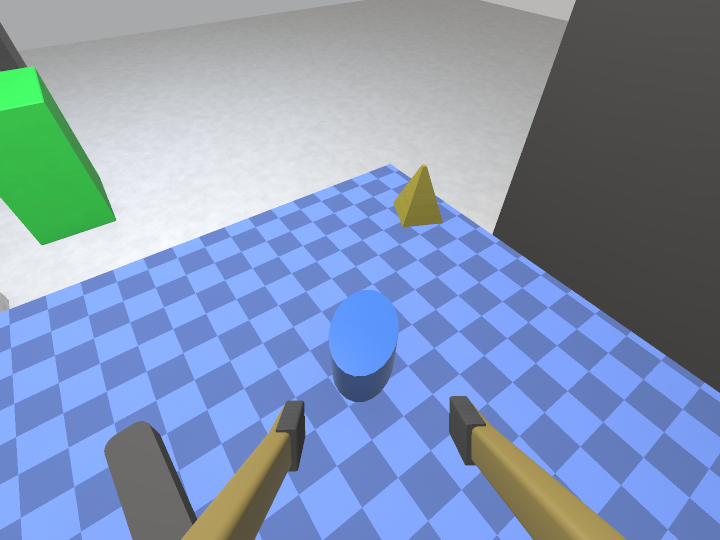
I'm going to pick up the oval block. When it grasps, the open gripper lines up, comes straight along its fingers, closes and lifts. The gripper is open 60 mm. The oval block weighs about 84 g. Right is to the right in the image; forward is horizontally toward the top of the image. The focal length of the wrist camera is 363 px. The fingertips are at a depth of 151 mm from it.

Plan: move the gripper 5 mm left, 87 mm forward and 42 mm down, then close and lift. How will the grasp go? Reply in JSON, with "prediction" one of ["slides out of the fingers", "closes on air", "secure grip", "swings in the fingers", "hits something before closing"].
{"prediction": "closes on air"}

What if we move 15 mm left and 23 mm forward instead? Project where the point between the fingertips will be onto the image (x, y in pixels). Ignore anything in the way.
(342, 365)

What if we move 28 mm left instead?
(309, 416)

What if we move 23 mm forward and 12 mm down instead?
(374, 378)

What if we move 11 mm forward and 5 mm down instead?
(376, 395)

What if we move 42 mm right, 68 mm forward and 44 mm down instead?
(436, 336)

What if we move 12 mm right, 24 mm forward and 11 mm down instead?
(399, 375)

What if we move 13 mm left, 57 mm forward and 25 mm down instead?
(350, 334)

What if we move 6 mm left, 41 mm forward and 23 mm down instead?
(361, 356)
